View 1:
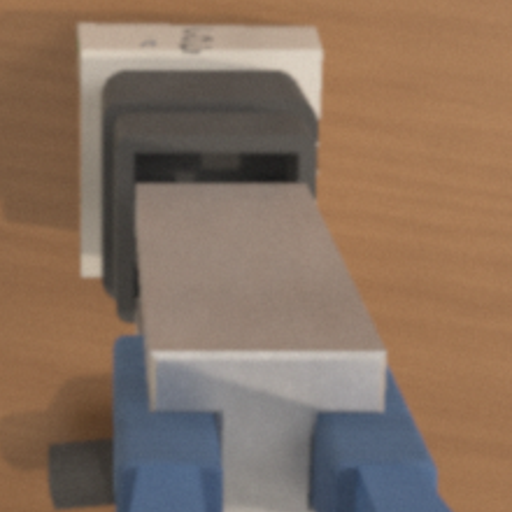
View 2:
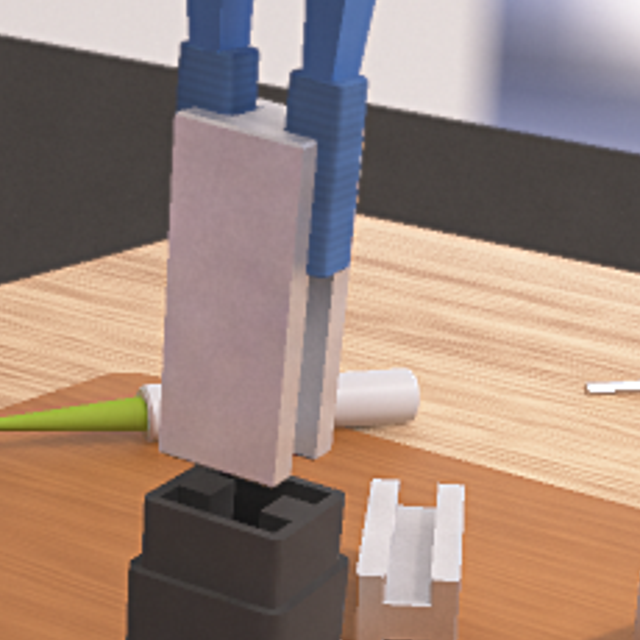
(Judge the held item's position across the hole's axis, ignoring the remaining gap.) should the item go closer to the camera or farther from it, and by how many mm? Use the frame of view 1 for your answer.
closer to the camera, 1.5 mm
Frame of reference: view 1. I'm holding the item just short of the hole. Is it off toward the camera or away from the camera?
It's off away from the camera.
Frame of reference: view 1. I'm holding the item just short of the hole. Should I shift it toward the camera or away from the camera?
I should shift it toward the camera.
